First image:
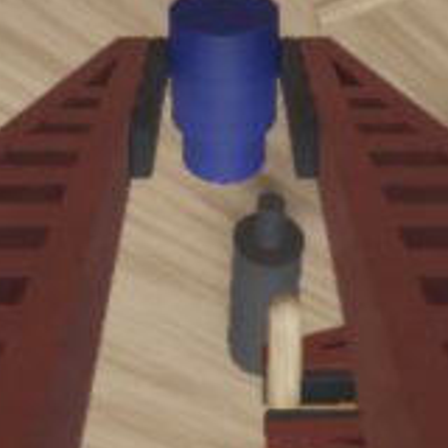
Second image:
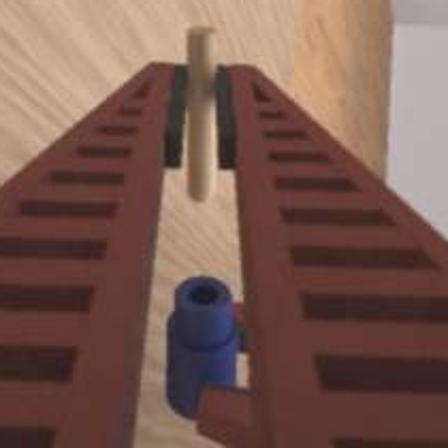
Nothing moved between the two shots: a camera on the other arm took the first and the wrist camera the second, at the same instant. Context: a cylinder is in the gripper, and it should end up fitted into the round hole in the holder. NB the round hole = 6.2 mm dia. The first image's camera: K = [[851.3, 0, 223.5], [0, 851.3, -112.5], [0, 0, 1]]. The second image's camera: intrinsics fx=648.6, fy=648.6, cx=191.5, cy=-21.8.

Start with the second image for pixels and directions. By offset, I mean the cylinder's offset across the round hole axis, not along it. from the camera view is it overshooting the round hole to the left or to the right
to the left
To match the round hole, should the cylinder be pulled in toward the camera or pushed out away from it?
Pushed out
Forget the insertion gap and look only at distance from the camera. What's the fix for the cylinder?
Move it away from the camera.
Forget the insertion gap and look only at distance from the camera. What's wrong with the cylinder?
Too close to the camera.
